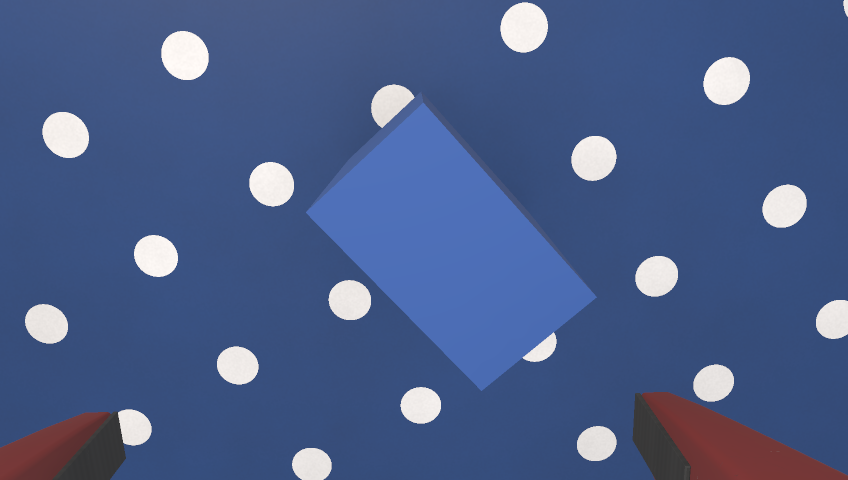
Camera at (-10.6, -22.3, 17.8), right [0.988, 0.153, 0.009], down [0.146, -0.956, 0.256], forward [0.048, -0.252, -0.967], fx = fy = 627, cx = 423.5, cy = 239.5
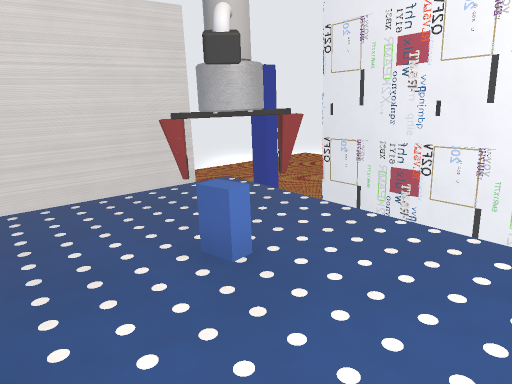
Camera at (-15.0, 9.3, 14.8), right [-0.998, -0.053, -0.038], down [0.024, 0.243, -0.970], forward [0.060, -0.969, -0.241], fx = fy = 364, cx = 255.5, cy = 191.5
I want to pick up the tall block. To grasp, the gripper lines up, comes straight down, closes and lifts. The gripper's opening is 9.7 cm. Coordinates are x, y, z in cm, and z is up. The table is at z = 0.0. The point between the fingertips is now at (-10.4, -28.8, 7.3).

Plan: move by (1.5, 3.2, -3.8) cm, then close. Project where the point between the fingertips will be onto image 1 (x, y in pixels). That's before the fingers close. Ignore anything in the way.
(468, 225)

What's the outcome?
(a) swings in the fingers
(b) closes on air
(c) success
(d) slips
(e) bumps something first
c

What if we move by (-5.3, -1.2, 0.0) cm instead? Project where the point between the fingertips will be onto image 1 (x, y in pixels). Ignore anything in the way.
(93, 443)

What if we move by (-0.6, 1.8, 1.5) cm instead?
(347, 374)

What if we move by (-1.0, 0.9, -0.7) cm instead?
(332, 361)
